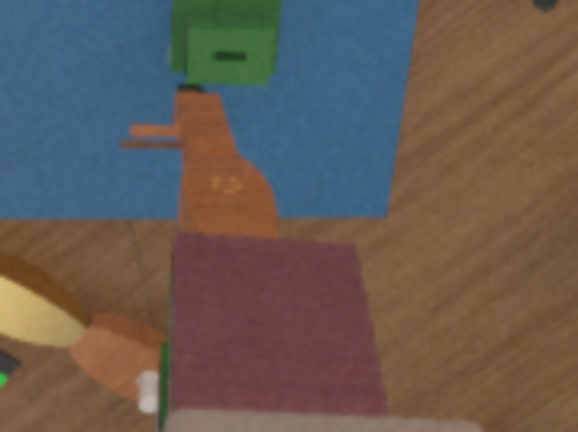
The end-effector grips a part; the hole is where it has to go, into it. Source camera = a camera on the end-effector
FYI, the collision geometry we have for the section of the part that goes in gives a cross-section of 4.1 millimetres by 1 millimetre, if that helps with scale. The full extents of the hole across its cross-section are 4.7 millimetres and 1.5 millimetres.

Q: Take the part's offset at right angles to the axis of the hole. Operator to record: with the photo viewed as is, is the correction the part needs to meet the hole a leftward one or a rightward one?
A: Rightward
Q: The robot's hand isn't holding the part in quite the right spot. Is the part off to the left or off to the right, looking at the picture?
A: It's off to the left.
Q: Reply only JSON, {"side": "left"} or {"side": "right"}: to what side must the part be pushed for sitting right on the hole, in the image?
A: {"side": "right"}
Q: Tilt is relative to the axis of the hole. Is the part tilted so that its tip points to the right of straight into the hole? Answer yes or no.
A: no
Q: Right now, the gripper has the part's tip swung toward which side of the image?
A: Left
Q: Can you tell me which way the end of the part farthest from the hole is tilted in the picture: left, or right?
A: Right
